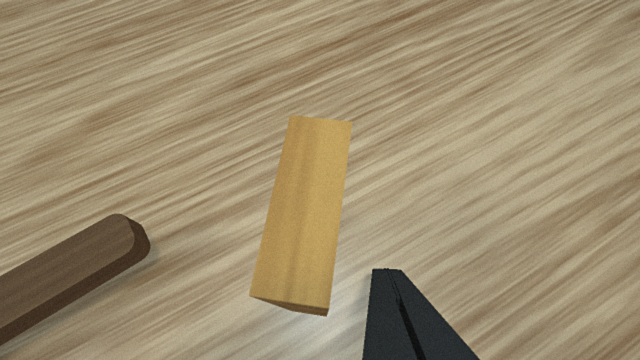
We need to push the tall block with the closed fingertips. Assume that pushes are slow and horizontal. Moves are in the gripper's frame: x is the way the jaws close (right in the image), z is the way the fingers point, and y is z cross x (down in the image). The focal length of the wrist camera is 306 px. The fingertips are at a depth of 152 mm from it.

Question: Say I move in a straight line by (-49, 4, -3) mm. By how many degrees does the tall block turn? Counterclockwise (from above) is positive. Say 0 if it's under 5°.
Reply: -56

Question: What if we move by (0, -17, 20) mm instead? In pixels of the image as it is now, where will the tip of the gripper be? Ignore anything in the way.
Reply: (381, 225)

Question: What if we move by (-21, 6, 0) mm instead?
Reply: (342, 281)
